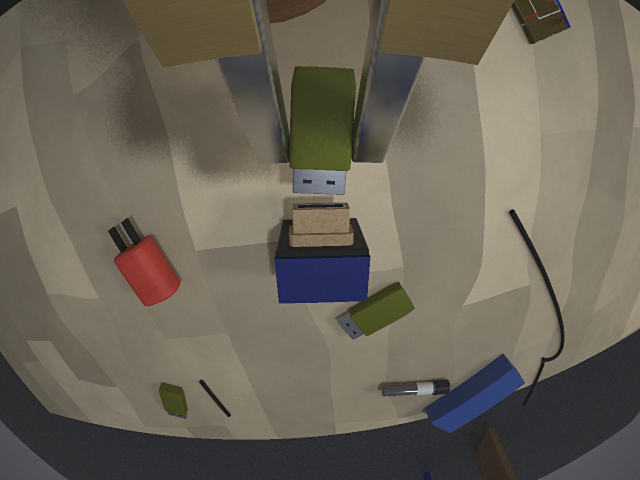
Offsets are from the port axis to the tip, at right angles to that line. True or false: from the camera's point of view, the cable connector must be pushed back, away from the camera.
True
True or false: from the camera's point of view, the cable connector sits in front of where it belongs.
True
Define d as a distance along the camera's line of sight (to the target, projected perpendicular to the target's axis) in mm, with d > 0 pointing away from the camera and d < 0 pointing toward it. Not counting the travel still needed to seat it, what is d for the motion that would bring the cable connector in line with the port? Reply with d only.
15.1
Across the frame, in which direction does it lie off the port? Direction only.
left
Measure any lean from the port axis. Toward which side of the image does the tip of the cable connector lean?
Left
